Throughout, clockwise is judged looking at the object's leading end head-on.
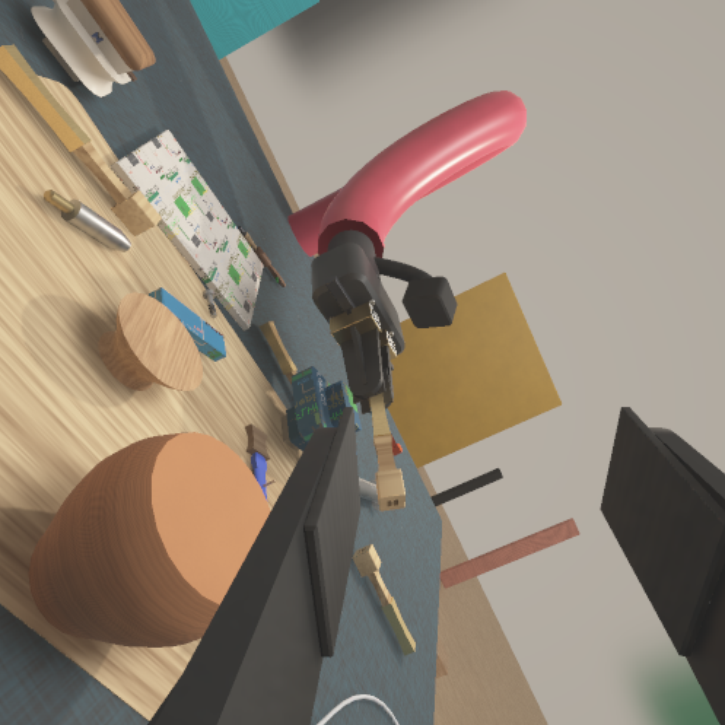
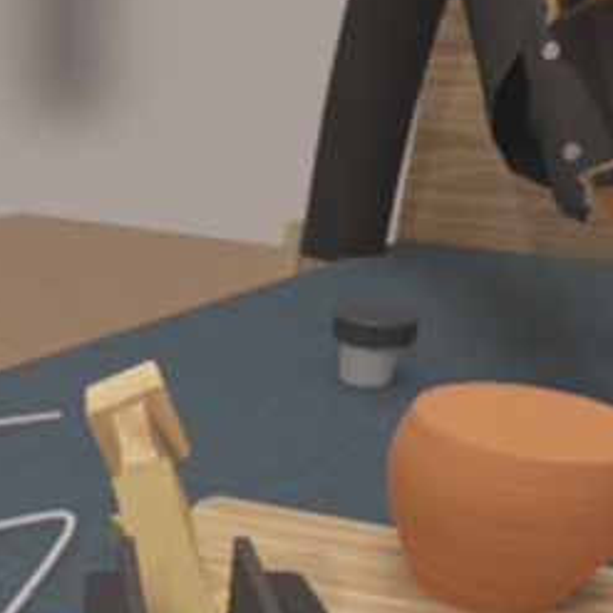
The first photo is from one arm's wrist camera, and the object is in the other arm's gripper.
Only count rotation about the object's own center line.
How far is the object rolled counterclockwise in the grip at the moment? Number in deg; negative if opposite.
-23.7

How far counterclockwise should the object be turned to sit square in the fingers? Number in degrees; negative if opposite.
23.7
